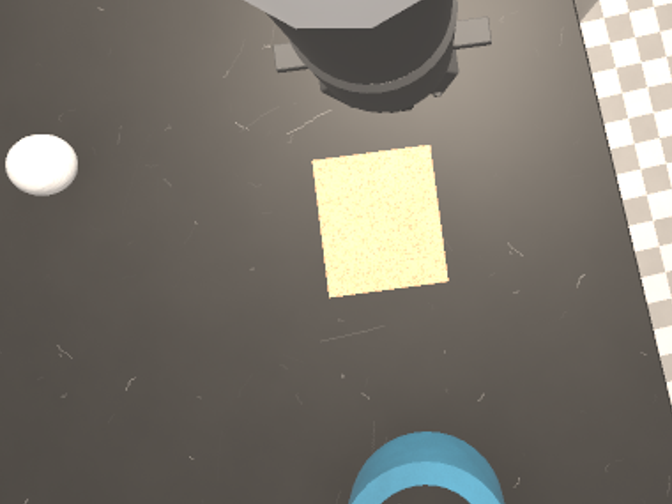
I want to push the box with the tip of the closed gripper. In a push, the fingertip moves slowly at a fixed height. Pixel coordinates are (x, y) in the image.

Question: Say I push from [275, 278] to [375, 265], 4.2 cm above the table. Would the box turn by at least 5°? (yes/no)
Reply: yes

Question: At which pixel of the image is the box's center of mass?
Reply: [386, 218]
